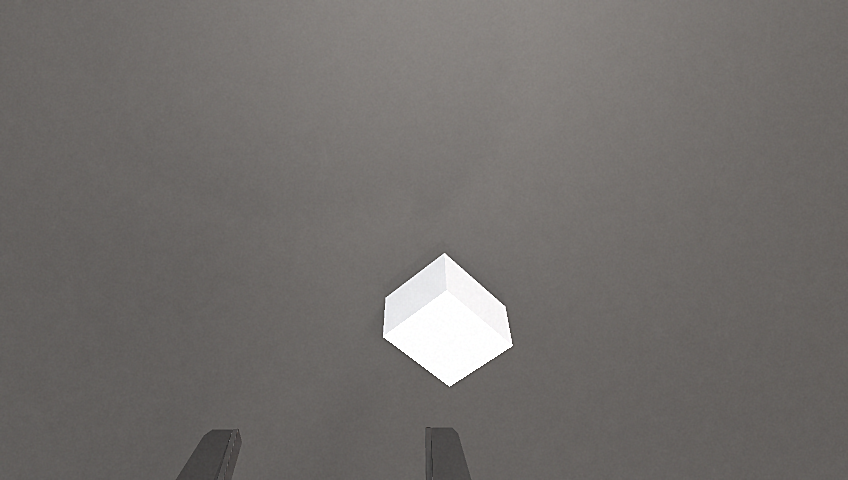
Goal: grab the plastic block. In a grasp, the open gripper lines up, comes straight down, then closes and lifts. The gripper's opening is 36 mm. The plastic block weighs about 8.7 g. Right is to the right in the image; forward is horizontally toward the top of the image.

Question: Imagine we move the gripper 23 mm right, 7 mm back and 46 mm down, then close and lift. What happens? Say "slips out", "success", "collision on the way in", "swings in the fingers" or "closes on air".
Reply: slips out
